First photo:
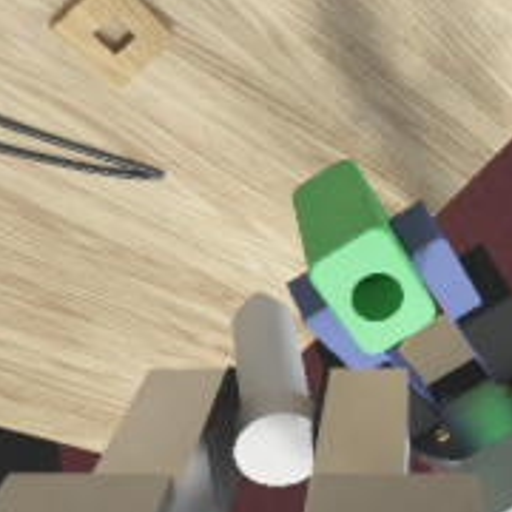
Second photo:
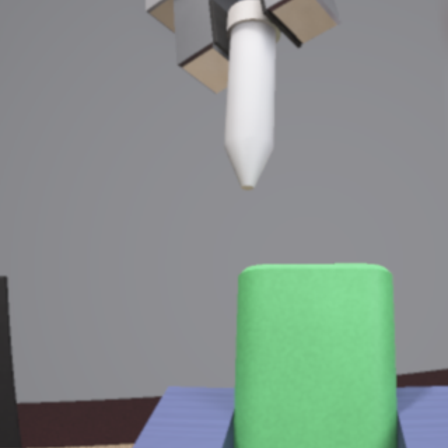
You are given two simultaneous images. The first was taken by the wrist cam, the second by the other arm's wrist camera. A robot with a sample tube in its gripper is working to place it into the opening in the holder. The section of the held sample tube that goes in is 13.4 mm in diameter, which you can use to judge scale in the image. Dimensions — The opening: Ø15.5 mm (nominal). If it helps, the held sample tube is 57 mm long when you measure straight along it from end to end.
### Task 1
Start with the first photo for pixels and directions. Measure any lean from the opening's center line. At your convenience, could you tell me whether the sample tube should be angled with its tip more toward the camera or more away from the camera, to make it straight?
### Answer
Away
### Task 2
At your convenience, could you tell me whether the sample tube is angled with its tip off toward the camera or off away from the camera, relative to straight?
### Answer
Toward
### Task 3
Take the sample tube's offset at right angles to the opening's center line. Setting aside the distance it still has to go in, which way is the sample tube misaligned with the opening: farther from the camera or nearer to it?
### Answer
Nearer
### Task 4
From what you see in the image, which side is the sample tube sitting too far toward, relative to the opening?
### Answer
The left
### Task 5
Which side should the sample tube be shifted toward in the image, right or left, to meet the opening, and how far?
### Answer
Right, 29.1 mm
